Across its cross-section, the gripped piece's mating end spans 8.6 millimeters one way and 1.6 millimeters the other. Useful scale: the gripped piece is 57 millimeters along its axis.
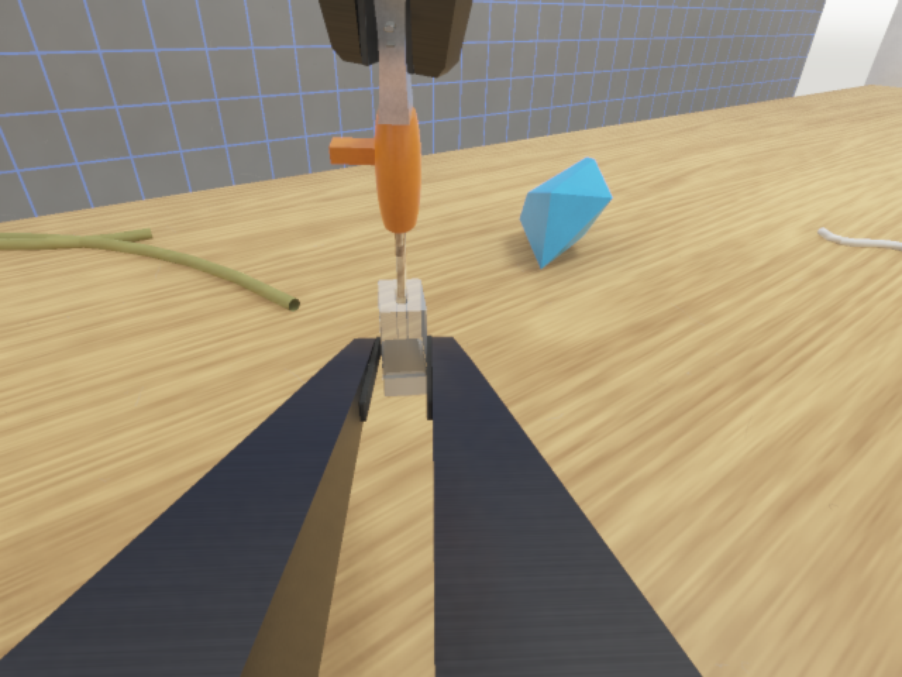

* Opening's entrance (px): [401, 294]
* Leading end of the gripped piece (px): [402, 286]
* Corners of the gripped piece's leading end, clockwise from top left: [400, 275], [406, 275], [404, 297], [397, 297]
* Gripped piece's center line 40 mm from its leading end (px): [395, 86]
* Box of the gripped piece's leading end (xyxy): [397, 275, 406, 297]
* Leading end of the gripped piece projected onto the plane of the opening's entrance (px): [403, 314]
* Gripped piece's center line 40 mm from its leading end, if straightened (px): [395, 76]
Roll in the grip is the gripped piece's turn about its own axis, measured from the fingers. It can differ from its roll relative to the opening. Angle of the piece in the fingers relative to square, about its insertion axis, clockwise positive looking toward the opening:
-27°
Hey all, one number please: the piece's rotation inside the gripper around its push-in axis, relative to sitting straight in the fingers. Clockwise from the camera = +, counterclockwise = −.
-27°
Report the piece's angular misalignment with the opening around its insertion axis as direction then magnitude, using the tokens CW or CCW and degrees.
CW 7
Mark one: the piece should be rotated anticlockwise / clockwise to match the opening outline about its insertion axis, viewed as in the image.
anticlockwise
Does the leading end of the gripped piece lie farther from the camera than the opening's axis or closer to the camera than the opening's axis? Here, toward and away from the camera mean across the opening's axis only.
Closer
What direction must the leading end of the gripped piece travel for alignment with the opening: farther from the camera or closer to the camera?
Farther
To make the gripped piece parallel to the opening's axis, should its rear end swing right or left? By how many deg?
0 degrees
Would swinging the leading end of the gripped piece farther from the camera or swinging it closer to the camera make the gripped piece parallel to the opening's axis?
Closer
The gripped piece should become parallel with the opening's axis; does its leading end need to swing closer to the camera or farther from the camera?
Closer
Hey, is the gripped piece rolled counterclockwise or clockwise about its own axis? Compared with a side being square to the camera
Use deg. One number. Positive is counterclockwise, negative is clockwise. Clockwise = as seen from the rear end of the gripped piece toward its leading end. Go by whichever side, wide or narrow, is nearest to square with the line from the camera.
-5
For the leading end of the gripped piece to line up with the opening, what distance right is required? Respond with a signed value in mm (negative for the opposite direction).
-0.3
